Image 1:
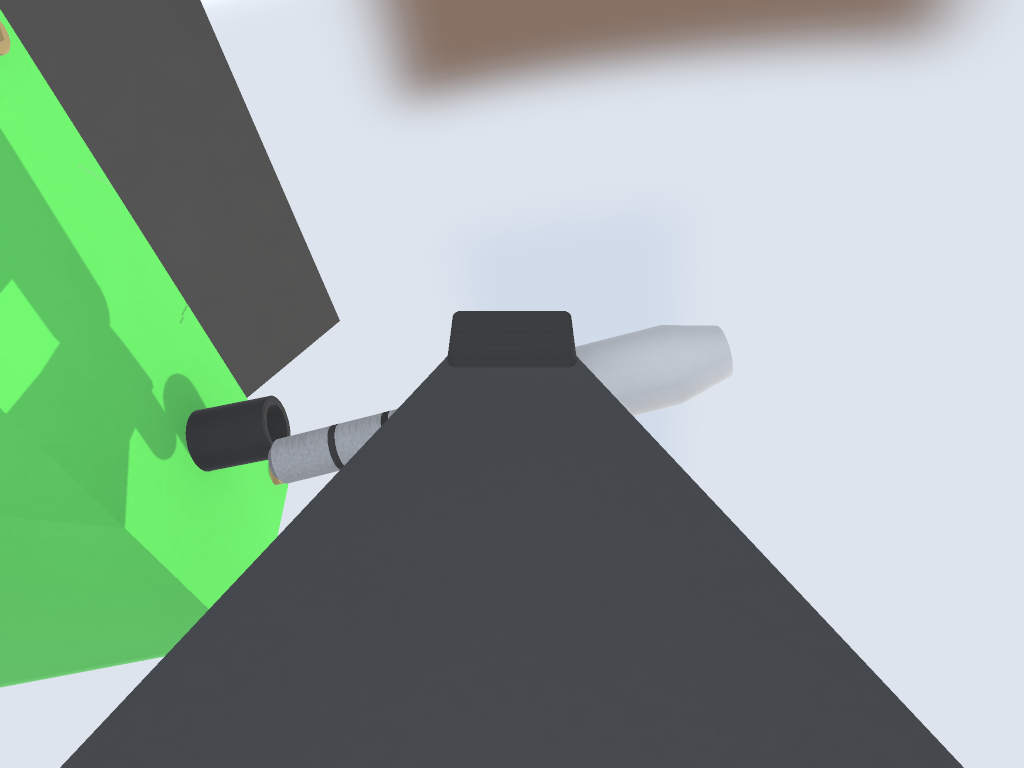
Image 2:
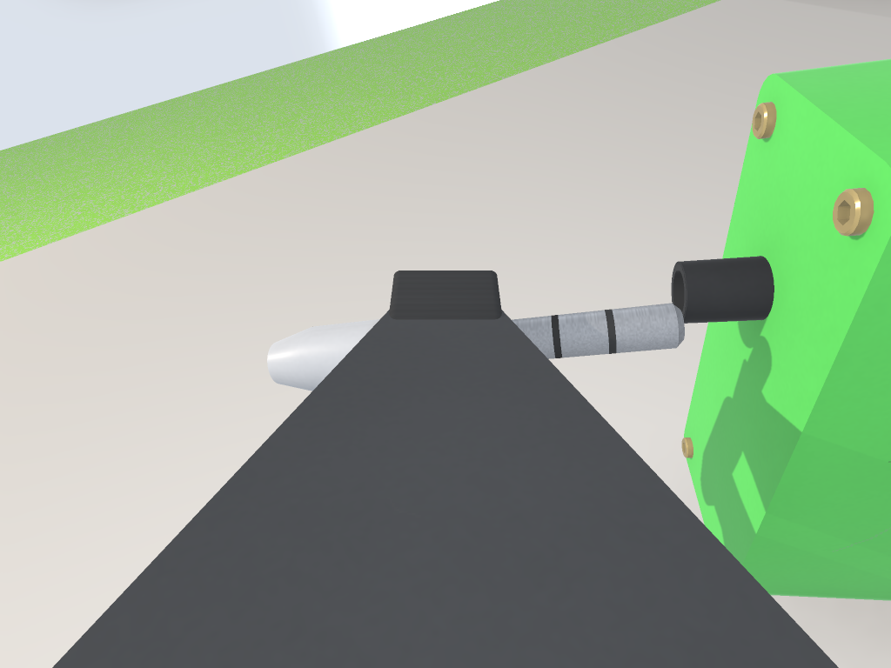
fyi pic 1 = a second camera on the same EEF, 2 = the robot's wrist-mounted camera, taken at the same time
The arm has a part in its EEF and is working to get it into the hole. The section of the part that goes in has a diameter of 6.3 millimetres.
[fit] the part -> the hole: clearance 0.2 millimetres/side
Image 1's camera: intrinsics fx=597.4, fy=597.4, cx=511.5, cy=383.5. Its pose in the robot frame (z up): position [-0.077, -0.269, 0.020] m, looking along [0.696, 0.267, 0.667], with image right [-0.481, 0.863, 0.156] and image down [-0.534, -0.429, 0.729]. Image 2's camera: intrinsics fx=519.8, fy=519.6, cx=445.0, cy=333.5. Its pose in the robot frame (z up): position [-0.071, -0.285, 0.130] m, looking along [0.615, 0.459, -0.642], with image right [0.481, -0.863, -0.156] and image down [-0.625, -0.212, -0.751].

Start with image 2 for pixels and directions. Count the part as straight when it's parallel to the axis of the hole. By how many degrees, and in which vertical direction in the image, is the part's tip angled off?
3° up
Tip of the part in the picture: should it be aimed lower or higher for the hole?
lower
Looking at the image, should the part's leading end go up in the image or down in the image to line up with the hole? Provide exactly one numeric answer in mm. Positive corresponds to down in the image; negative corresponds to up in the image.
-5
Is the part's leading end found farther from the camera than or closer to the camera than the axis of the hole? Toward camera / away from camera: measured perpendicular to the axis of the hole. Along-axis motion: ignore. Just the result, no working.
closer
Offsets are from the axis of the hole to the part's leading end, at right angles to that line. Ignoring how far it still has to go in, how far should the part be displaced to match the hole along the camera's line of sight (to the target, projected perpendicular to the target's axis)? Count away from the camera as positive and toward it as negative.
+6 mm
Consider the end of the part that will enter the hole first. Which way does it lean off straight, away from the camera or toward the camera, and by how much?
Toward the camera, 3°
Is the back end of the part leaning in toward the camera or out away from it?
away
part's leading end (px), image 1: x=276, y=462
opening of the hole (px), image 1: x=277, y=426
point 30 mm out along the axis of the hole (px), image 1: x=474, y=387
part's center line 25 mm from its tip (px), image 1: x=448, y=419
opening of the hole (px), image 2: x=678, y=292
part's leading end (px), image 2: x=680, y=324
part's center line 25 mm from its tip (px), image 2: x=502, y=341
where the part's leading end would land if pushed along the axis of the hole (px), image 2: x=690, y=324
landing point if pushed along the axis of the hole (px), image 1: x=267, y=464
